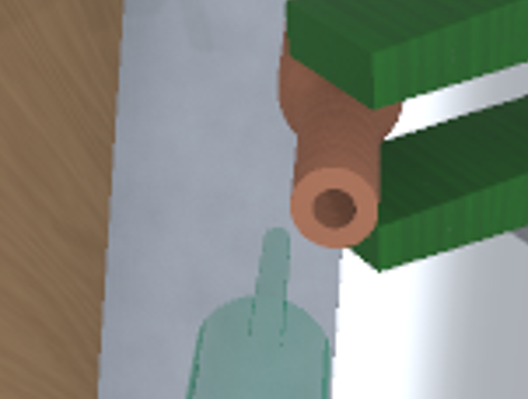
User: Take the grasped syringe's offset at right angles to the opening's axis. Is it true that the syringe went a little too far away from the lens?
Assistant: Yes
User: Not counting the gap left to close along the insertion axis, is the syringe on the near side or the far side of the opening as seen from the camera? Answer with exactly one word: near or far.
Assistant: far
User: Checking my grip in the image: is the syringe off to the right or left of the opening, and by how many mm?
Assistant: Left, 6.7 mm
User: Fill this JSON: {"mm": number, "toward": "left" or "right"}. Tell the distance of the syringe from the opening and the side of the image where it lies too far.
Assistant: {"mm": 6.7, "toward": "left"}
